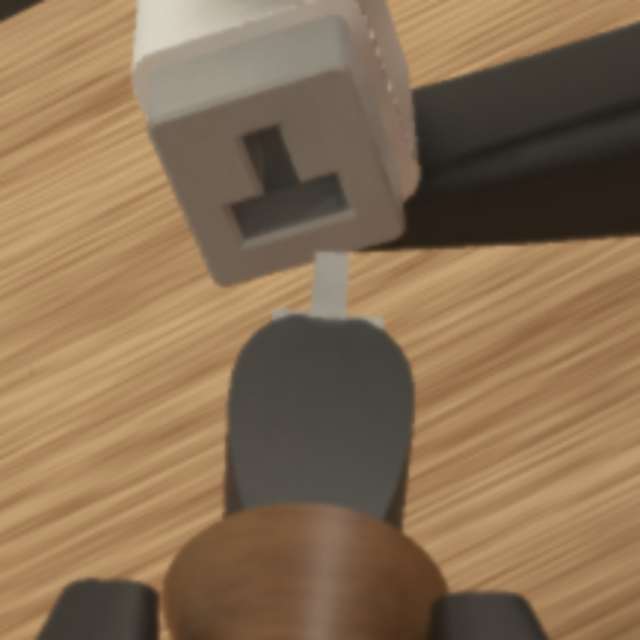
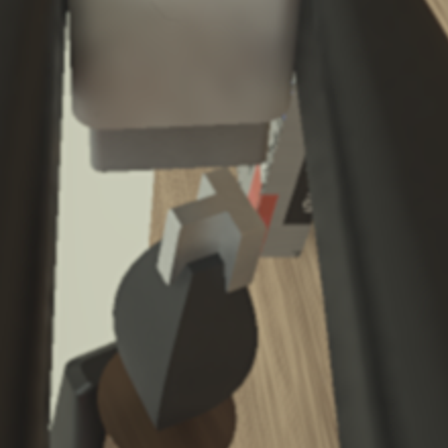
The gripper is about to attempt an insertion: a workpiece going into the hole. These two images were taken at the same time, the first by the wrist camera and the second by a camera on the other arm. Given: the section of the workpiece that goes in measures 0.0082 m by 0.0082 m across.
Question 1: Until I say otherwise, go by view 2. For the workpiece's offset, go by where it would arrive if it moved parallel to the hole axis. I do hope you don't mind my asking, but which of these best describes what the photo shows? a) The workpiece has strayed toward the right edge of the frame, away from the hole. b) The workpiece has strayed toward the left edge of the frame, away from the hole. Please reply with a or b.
a
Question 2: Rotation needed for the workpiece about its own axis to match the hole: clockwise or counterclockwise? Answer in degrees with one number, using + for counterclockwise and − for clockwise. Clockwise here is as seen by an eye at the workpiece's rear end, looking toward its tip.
22
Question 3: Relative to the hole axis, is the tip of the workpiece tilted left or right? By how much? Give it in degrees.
6° right
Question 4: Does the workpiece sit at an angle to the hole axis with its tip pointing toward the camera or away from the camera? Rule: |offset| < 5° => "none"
none
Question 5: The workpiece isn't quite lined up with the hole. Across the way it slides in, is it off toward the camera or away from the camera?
toward
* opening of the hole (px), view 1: (278, 182)
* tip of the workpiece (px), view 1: (329, 299)
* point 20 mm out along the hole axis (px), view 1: (279, 336)
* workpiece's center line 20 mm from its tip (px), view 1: (317, 453)
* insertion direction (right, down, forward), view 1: [-0.02, -0.71, 0.70]
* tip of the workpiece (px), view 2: (211, 205)
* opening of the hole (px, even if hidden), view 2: (172, 106)
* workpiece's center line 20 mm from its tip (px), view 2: (185, 322)
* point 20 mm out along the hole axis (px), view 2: (168, 241)
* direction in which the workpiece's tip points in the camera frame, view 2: [0.11, -0.75, -0.65]
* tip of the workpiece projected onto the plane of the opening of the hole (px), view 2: (215, 125)
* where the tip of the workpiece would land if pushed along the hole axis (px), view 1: (325, 213)
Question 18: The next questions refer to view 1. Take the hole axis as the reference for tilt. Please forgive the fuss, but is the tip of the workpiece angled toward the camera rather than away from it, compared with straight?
No
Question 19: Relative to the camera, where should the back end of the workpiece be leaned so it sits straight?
Away from the camera
